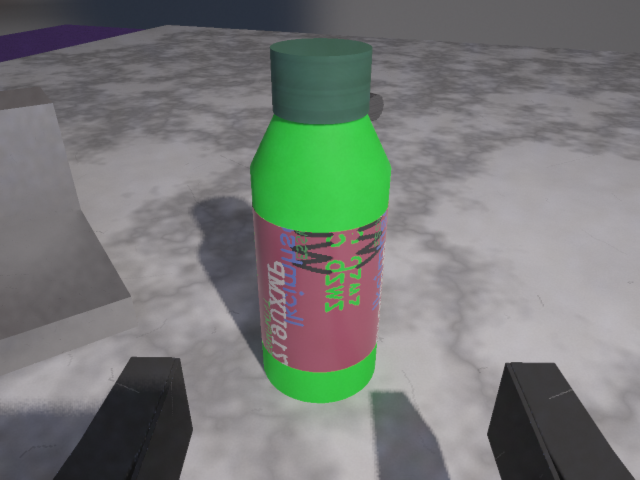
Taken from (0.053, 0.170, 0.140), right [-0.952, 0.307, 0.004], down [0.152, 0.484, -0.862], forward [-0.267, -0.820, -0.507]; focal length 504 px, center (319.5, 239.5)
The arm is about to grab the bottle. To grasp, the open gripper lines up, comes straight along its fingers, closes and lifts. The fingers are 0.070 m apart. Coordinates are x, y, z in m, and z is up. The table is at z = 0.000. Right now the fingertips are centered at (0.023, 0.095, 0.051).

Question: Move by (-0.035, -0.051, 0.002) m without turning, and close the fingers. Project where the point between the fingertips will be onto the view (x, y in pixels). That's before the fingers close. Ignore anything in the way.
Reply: (389, 253)

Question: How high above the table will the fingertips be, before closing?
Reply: 0.052 m

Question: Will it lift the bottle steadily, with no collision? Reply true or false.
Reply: false

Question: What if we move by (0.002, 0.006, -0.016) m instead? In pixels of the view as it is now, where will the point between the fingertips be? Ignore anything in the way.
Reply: (340, 468)

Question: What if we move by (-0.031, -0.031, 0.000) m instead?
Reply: (404, 294)

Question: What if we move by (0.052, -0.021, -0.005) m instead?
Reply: (107, 396)

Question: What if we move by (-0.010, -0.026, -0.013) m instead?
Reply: (341, 353)
